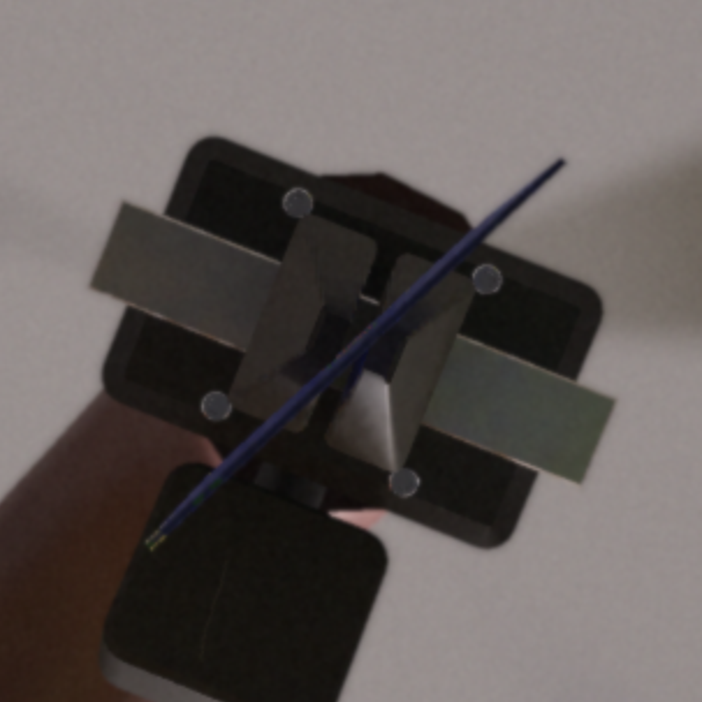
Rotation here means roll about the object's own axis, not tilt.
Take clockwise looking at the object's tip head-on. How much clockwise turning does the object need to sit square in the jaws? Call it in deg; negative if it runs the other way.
-25

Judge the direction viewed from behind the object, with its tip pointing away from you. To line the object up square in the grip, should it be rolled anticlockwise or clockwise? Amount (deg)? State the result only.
25° clockwise

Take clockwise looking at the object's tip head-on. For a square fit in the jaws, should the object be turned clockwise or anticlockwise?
anticlockwise

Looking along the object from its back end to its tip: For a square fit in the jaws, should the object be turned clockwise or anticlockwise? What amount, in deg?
25° clockwise
